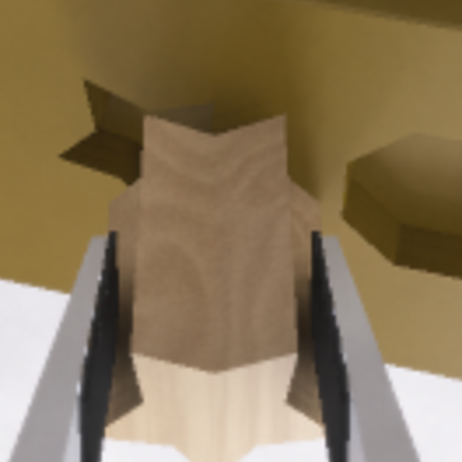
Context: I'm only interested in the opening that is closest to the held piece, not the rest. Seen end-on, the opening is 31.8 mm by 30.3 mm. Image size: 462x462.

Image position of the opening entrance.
[152, 153]
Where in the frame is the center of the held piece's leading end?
[214, 179]
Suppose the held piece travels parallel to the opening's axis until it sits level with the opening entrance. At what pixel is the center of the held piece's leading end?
[221, 159]
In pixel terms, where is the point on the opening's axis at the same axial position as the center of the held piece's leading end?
[144, 173]
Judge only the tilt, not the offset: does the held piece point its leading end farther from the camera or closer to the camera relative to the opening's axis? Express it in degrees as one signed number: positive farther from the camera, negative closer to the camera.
6
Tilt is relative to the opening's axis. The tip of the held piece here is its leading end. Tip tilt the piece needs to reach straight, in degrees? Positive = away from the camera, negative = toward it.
-6°
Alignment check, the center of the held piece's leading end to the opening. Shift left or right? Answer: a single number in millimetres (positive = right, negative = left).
-10.1
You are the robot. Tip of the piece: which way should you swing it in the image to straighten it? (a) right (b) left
a
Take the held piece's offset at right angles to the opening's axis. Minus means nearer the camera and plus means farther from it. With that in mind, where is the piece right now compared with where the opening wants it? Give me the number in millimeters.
-4.5 mm
